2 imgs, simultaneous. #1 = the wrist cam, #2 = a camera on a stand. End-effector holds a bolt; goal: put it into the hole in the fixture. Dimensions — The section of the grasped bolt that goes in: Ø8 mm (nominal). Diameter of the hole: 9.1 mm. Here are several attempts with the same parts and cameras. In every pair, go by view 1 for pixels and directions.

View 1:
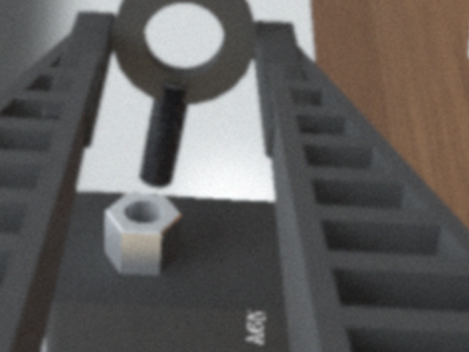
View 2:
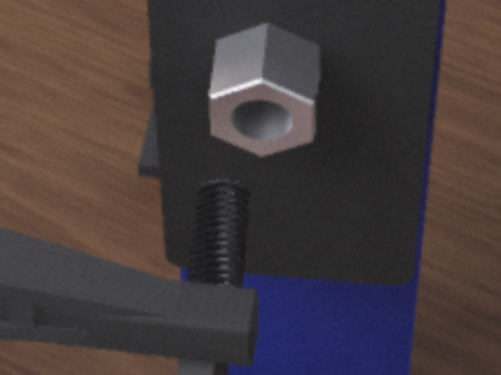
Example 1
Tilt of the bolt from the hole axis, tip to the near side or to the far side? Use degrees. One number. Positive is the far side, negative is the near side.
0
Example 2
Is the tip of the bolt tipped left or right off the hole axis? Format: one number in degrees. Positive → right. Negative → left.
-8

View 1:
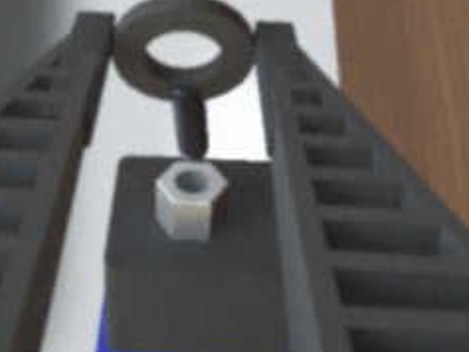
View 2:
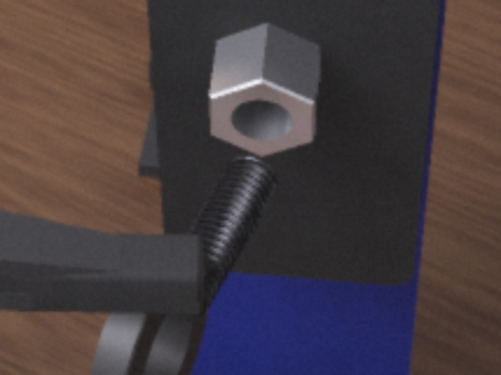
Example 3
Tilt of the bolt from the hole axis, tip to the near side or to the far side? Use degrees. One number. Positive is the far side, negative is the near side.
+18
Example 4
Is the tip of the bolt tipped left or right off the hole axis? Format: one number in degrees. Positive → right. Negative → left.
+5

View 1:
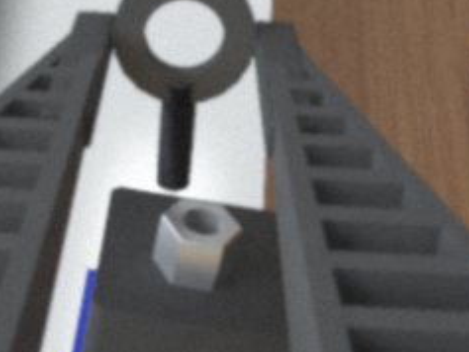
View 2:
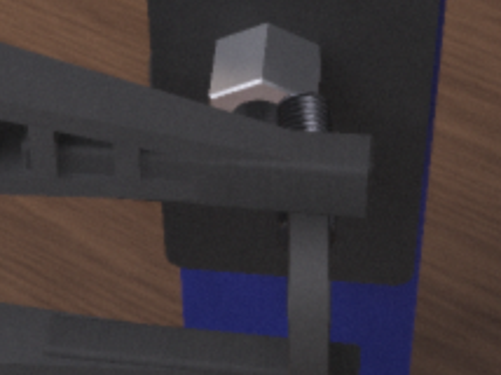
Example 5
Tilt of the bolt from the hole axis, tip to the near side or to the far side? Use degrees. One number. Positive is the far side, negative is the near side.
-4
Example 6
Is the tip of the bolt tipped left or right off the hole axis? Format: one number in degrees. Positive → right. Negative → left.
+7
